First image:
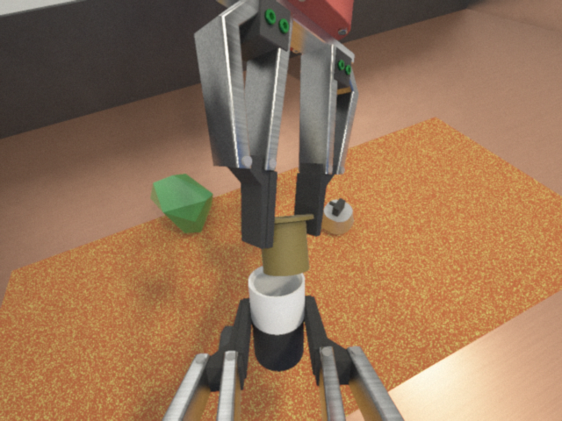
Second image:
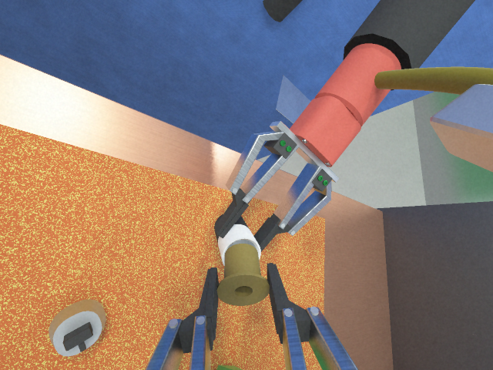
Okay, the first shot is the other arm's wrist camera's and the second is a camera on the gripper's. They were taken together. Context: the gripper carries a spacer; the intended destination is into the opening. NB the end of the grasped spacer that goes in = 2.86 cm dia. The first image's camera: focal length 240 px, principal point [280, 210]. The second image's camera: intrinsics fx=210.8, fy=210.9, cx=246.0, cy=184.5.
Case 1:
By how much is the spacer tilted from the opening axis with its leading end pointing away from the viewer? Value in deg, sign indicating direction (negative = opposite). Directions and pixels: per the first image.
-20
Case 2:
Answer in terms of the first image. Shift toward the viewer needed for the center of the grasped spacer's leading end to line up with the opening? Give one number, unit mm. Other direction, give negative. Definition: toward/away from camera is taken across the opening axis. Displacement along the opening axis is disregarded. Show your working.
The first image: leading end at [286, 269], opening at [276, 278]
The second image: leading end at [241, 255], opening at [241, 255]
Let g be the gap along the axis, d the offset away from the first image's camera, and s the offset to the right in the first image
s ≈ 6.3 mm
In the first image it looks 5.3 mm out along the axis: 0.8 g + 0.59 d - 0.01 s = 5.3
In the second image it looks -0.2 mm across the axis (right is positive): -0.87 d - 0.5 s = -0.2
Solving: g = 9.2 mm, d = -3.4 mm
Final answer: -3.4
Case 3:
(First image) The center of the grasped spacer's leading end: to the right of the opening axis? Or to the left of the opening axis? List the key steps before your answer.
Leading end at [286, 269], opening at [276, 278]
Gap along the axis ≈ 9.1 mm
Pushed straight in, it lands at [286, 281]
Its miss has a component of 9.9 px to the right
Scale that way ≈ 1.57 px/mm
Offset = 9.9 / 1.57 = 6.3 mm
Final answer: Right
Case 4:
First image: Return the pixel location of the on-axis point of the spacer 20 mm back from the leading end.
[283, 237]
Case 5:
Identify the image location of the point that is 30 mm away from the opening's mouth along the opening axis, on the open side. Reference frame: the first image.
[275, 236]
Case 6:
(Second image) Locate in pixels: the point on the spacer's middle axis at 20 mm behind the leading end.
[242, 276]
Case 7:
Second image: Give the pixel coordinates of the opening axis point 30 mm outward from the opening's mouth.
[251, 277]
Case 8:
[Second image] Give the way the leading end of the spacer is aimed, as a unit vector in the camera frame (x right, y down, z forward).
[-0.07, -0.53, 0.84]
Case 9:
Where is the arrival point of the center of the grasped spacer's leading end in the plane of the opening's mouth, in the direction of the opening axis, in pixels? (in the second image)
[239, 249]
